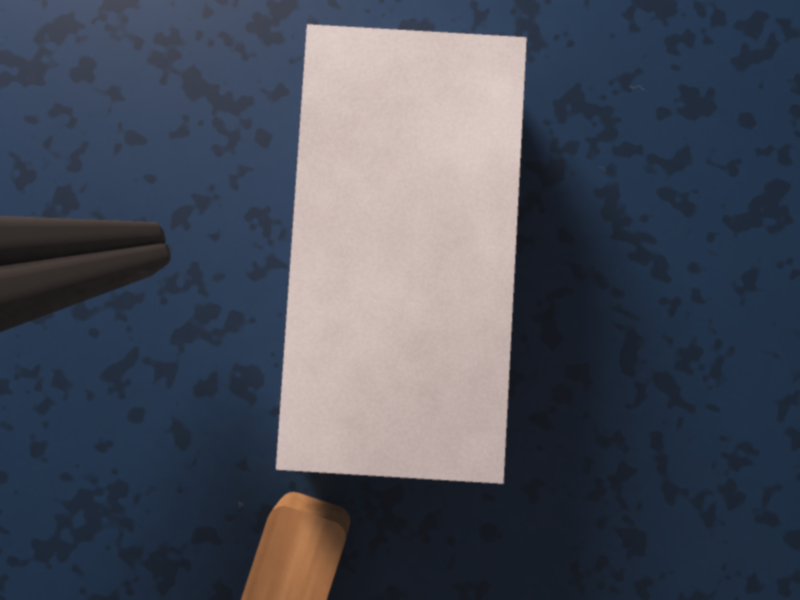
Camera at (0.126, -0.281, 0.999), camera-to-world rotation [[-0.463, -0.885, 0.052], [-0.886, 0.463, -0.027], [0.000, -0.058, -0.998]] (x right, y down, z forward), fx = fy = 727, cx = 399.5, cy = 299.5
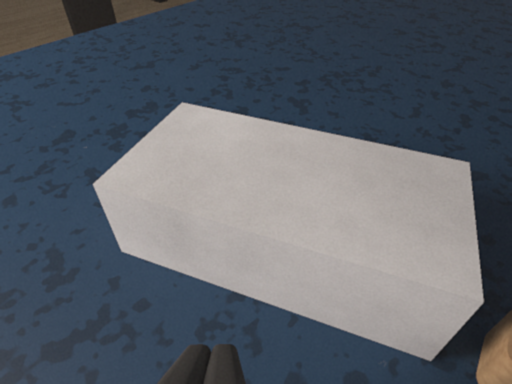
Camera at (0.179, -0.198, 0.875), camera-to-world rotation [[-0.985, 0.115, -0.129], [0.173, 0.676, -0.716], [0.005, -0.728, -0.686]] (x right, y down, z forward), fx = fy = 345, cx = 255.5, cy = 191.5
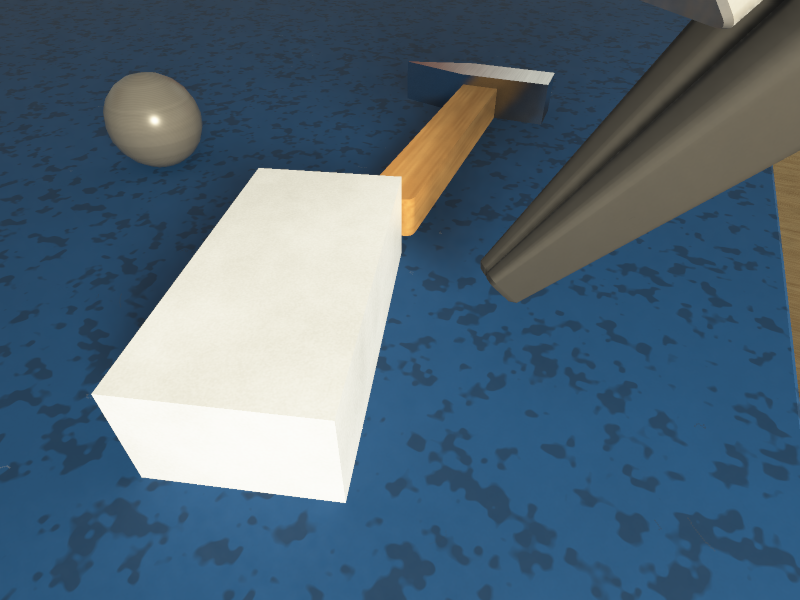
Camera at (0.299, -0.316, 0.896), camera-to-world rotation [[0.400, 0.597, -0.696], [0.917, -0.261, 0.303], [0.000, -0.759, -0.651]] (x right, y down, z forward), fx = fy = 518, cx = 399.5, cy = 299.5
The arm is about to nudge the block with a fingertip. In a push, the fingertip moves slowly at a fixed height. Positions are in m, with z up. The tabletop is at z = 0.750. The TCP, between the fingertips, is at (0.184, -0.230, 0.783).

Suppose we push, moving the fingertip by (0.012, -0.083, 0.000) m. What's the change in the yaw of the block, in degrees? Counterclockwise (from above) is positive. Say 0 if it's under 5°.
-21
